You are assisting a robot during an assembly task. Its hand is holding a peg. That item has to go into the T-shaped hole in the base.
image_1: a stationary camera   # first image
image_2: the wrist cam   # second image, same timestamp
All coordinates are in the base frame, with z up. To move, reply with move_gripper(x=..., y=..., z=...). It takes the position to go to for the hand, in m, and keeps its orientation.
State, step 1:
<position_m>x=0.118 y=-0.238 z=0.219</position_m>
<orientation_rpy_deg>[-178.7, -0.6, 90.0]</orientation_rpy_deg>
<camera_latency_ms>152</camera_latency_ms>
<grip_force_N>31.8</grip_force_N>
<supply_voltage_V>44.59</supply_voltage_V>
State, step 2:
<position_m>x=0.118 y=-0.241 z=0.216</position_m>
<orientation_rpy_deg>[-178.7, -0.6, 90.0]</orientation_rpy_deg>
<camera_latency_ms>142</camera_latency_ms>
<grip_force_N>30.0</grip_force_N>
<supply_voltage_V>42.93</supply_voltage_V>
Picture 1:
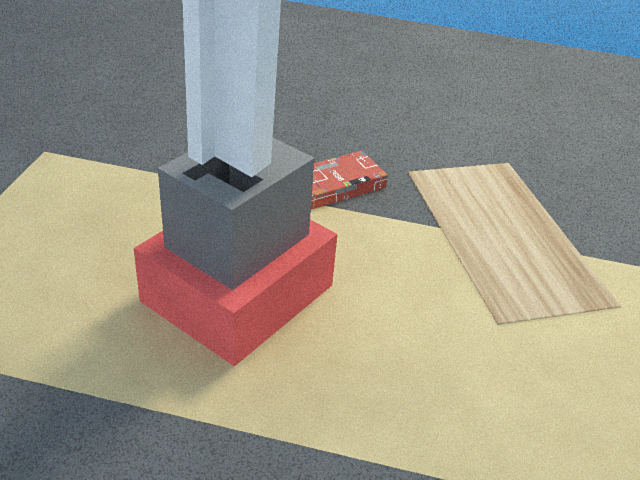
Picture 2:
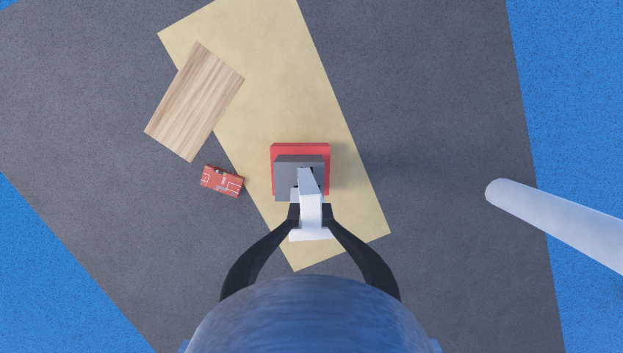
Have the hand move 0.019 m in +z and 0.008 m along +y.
move_gripper(x=0.118, y=-0.233, z=0.235)
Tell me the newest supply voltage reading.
42.93 V
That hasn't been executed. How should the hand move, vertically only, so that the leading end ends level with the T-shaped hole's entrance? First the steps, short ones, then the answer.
Now at x=0.118 y=-0.241 z=0.216
Move by x=0.000 y=0.000 z=-0.009
x: 0.118 + 0.000 = 0.118
y: -0.241 + 0.000 = -0.241
z: 0.216 - 0.009 = 0.207
Answer: move_gripper(x=0.118, y=-0.241, z=0.207)
